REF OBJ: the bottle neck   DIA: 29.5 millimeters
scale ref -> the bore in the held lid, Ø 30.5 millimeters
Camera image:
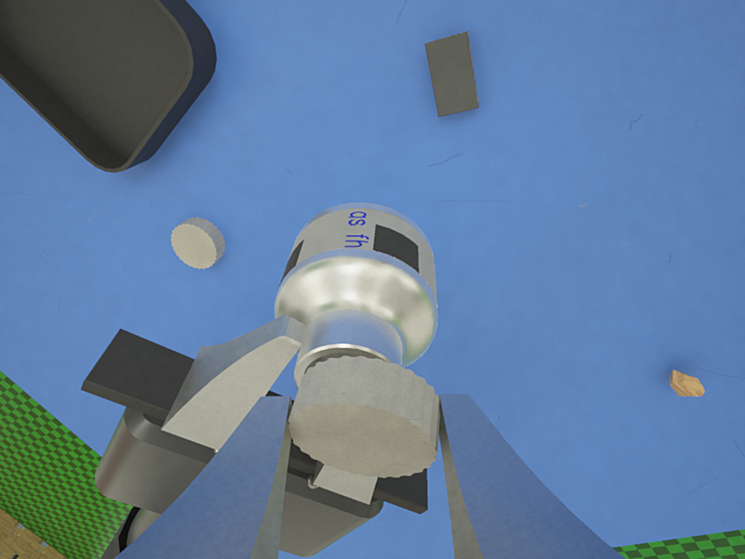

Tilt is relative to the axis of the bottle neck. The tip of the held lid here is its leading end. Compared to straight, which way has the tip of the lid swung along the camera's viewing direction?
Toward the camera
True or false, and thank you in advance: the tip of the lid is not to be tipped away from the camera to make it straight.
False
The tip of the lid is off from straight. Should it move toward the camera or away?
away
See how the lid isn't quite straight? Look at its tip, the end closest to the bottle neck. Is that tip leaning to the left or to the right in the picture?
Right
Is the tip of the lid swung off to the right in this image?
Yes.
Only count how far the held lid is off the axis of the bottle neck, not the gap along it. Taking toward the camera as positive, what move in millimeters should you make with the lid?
-6.0 mm
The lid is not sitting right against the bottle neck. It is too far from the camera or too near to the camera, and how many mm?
Too near to the camera, by 6.0 mm.
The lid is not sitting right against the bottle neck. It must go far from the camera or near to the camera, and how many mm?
Far from the camera, by 6.0 mm.
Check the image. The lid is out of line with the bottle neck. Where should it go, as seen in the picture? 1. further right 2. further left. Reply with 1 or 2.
2
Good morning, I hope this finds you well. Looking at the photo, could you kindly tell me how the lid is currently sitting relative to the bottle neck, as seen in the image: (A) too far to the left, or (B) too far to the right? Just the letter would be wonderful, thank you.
B
